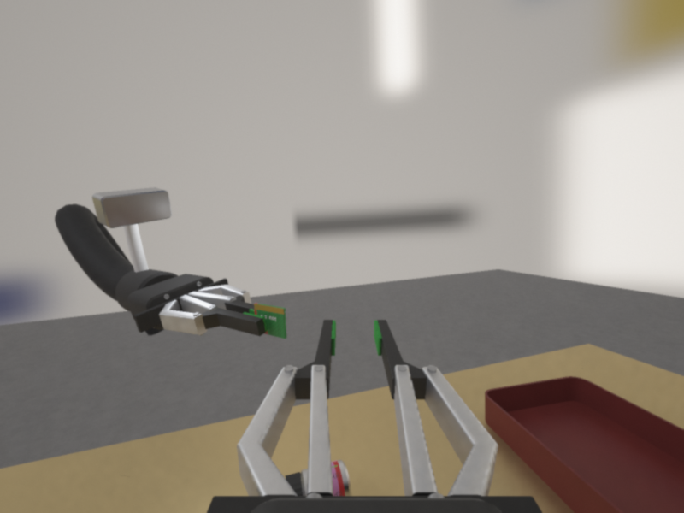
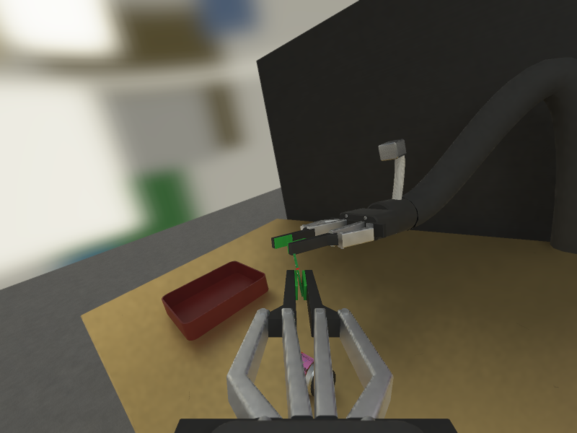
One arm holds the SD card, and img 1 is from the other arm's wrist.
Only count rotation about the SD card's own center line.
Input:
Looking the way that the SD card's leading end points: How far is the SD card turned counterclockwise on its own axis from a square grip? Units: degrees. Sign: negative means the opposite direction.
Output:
10.7

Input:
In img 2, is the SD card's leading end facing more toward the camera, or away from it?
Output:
Away
